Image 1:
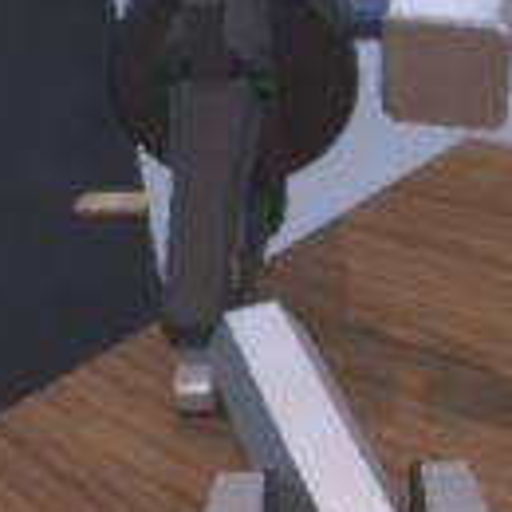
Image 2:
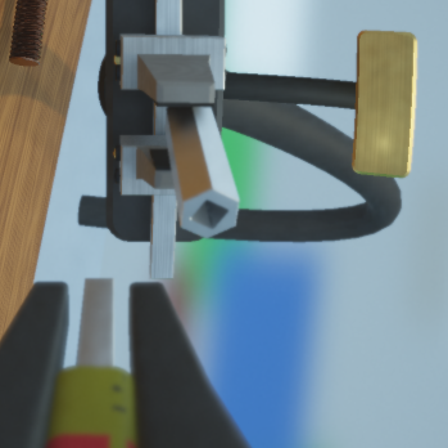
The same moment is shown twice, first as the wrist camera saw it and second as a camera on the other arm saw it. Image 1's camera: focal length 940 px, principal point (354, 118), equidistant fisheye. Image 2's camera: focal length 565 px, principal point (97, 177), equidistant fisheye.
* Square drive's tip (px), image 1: (194, 401)
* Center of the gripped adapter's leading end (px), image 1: (253, 339)
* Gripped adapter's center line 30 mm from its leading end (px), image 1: (329, 490)
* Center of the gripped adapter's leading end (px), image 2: (209, 214)
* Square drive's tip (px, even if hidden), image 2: (99, 289)
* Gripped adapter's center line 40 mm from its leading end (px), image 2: (189, 124)
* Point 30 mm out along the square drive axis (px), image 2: (102, 236)
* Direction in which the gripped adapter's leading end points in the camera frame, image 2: [-0.01, 0.59, -0.81]
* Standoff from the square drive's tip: 12 mm
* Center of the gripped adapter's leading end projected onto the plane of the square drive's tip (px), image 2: (218, 233)
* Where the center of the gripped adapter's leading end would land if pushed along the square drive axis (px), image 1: (255, 289)
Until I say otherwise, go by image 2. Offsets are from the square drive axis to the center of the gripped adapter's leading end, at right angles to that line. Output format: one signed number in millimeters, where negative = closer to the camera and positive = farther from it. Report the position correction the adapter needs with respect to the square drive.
8
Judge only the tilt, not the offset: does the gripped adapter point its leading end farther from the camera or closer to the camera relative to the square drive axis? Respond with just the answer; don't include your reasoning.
Farther
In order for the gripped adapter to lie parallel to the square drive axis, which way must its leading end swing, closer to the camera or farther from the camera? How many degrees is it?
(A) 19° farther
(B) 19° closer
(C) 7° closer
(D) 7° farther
B
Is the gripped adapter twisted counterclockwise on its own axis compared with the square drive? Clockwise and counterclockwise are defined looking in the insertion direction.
Yes
